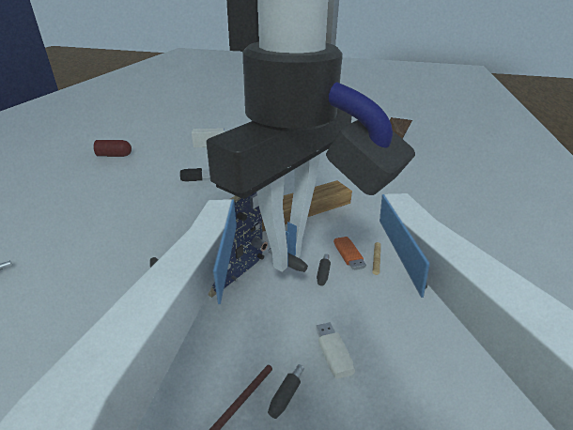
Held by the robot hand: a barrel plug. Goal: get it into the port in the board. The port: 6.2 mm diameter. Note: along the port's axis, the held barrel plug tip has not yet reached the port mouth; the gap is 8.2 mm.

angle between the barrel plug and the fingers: 89°
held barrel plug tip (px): (269, 249)

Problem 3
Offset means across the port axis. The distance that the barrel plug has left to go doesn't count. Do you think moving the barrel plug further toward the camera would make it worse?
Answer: Yes

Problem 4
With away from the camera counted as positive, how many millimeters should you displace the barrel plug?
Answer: 3.3 mm
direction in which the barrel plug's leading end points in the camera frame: [-0.78, -0.33, 0.53]
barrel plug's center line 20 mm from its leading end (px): (287, 259)
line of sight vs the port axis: 59°
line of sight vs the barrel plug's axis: 59°
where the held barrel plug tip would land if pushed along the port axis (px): (262, 246)
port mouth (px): (264, 246)
